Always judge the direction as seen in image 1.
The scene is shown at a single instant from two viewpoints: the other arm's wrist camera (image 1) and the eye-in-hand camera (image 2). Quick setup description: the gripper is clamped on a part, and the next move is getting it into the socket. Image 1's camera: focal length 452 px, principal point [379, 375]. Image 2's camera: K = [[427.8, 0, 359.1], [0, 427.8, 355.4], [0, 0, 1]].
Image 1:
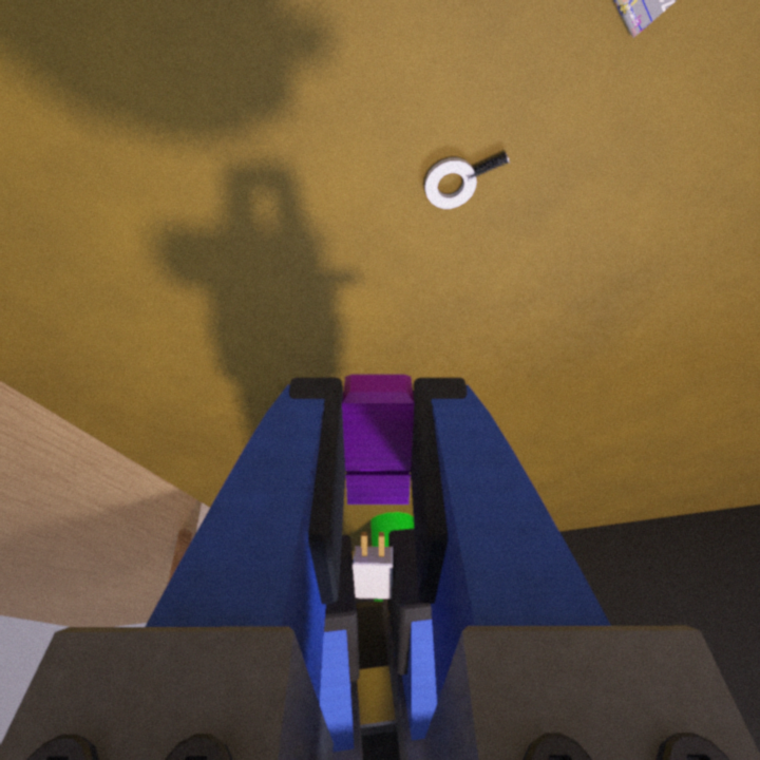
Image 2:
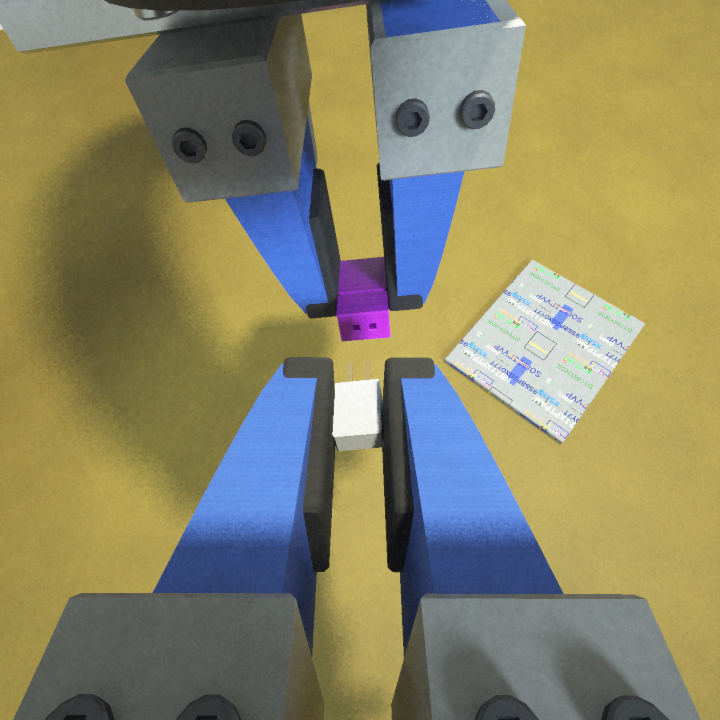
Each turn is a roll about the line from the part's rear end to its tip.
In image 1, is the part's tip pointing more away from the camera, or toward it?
toward
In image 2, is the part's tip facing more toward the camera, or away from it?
away
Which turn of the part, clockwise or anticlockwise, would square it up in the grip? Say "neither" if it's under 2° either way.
anticlockwise
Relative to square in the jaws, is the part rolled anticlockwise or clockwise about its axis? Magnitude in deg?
clockwise, 8°
